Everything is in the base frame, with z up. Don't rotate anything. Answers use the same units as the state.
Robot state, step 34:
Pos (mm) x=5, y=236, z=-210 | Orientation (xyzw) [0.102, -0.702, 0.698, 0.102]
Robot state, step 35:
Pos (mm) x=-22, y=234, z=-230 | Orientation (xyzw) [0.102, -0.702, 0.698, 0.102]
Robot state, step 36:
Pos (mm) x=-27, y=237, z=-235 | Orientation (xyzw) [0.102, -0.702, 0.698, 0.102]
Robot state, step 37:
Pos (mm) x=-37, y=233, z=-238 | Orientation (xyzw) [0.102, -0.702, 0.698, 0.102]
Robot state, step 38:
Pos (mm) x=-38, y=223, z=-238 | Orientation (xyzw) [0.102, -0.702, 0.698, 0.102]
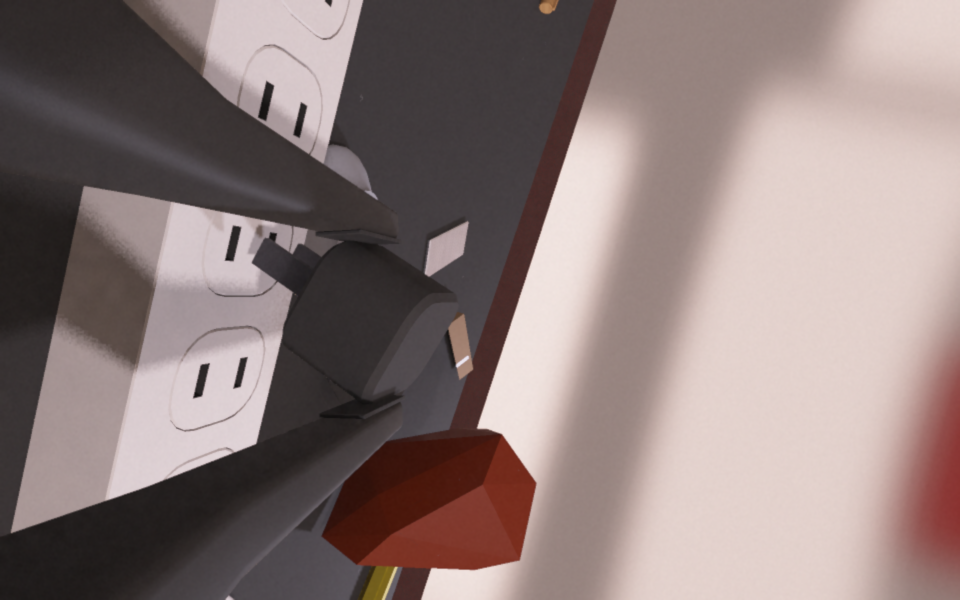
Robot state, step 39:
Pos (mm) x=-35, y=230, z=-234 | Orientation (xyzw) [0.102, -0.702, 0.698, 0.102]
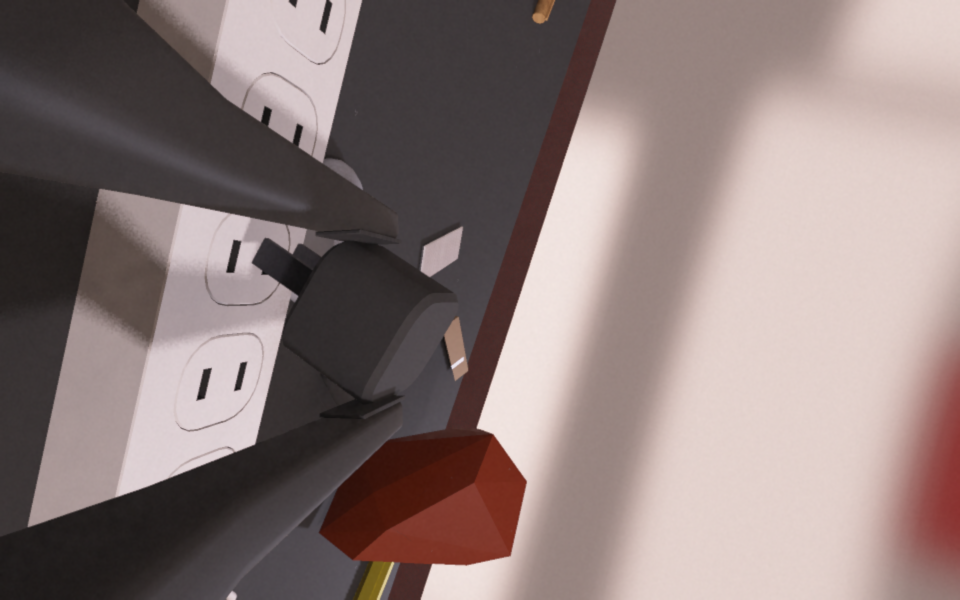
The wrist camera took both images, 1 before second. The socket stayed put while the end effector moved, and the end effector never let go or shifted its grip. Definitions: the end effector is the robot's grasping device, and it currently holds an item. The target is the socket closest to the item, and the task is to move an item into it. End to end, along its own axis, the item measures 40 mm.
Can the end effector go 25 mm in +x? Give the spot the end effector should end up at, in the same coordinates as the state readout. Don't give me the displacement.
x=-10, y=230, z=-234
